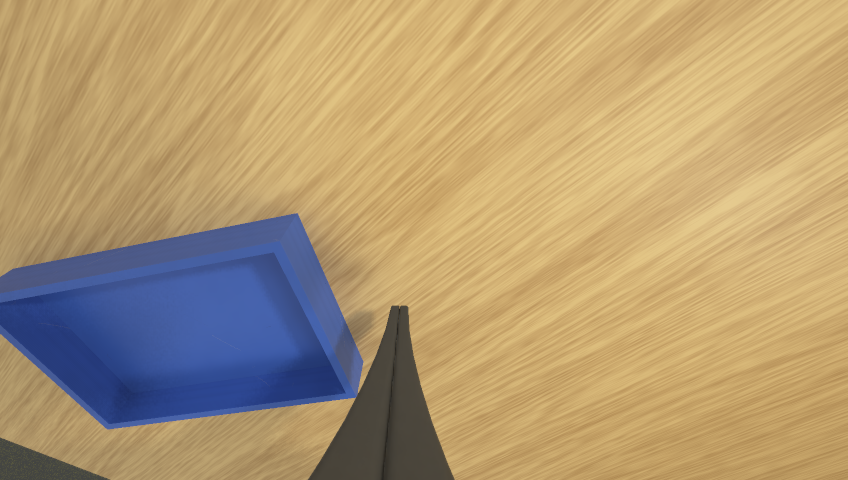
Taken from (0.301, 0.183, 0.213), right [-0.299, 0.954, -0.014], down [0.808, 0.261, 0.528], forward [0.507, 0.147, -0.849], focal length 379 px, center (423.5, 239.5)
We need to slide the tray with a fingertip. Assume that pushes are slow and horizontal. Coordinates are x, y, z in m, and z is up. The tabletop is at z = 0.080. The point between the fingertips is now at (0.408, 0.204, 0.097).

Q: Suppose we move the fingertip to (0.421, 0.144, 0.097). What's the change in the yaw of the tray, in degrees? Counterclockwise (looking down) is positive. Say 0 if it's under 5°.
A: 9
